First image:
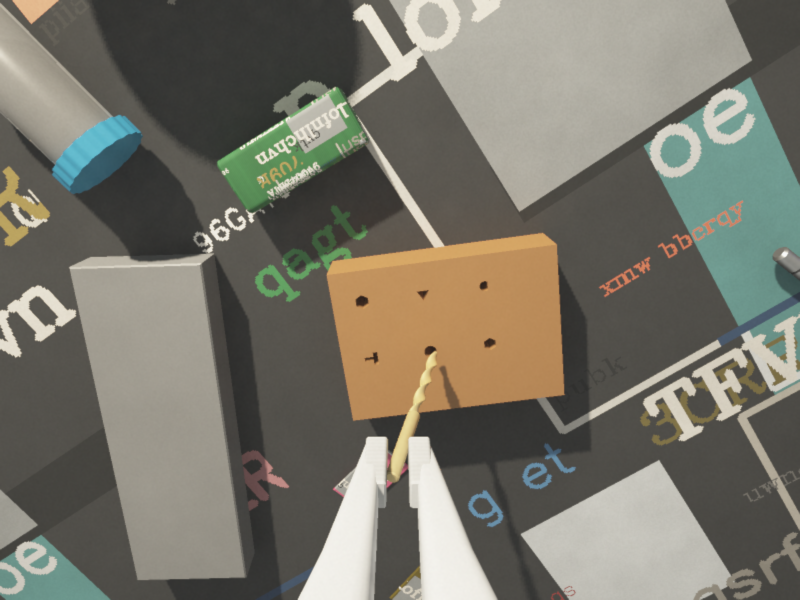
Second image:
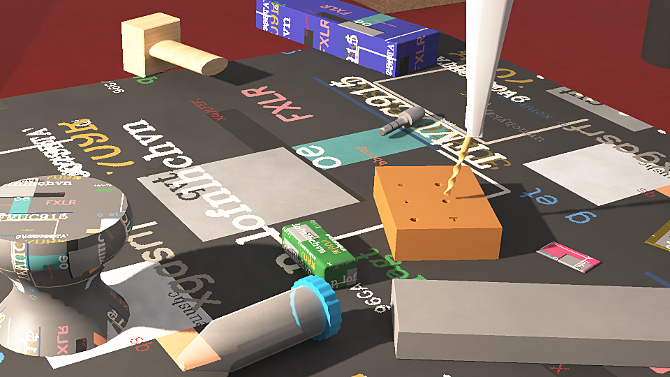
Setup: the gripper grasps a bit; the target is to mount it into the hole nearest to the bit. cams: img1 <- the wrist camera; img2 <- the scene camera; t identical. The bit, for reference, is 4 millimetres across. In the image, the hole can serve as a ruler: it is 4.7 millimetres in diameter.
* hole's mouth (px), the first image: (430,351)
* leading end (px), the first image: (434,355)
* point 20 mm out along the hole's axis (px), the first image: (433,374)
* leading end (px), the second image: (446,194)
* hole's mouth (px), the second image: (446,201)
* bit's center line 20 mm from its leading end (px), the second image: (456,168)
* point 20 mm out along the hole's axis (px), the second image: (449,170)
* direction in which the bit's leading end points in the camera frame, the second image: [-0.22, 0.74, 0.64]
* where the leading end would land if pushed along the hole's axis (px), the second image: (446,200)
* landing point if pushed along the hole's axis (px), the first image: (434,351)

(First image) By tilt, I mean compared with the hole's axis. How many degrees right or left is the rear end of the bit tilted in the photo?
16° left.

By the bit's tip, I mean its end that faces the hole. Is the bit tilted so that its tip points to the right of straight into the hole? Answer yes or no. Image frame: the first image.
yes

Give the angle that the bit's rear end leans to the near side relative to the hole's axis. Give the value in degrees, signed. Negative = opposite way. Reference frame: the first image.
-9

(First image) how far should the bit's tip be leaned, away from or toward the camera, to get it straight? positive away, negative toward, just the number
+9°
